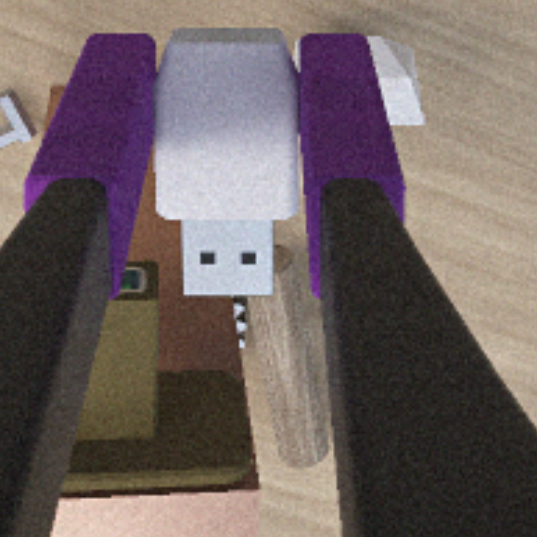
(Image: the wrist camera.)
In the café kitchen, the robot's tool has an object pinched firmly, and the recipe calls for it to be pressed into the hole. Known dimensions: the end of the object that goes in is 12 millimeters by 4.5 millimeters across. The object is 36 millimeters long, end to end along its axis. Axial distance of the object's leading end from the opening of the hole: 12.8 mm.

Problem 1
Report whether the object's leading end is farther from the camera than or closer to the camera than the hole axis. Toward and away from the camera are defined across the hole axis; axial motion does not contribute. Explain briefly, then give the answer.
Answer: Tip at [228, 287], hole at [99, 280]
Gap along the axis ≈ 12.8 mm
Pushed straight in, it lands at [225, 369]
Its miss has a component of 89.5 px closer to the camera
Scale that way ≈ 4.15 px/mm
Offset = 89.5 / 4.15 = 21.6 mm
Final answer: Closer
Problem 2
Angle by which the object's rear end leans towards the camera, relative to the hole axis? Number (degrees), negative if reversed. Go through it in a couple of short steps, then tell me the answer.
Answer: Tip at [228, 287]
30 mm back along its center line: [226, 78]
If it were straight, that would be at [236, 80]
The difference has a component of 2.6 px farther from the camera
At about 3.16 px/mm, that's 2.6 / 3.16 = 0.8 mm
Its rear end leans asin(0.8 / 30) = 2° that way, so its tip points closer to the camera
Final answer: -2
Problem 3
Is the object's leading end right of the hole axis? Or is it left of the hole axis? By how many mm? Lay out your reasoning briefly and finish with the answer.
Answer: Tip at [228, 287], hole at [99, 280]
Gap along the axis ≈ 12.8 mm
Pushed straight in, it lands at [225, 369]
Its miss has a component of 127.7 px right
Scale that way ≈ 6.89 px/mm
Offset = 127.7 / 6.89 = 18.5 mm
Final answer: Right, 18.5 mm
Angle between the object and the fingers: 90 degrees
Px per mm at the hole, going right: 6.5
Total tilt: 3 degrees
